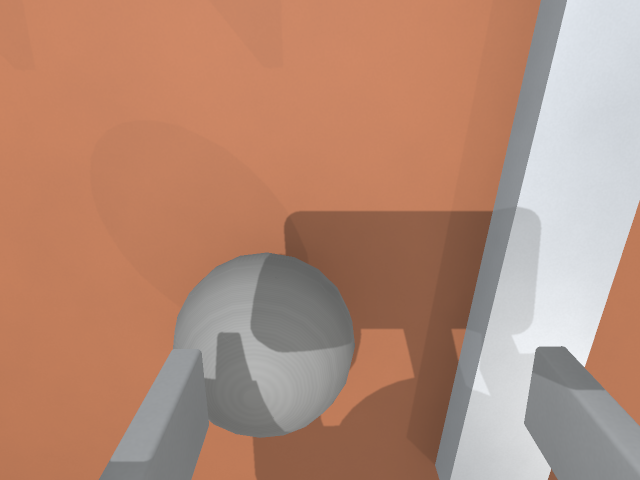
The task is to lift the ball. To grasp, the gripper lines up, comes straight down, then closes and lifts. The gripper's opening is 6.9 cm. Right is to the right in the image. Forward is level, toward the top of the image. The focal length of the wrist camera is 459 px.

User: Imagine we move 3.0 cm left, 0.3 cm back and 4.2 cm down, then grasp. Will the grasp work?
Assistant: Yes.
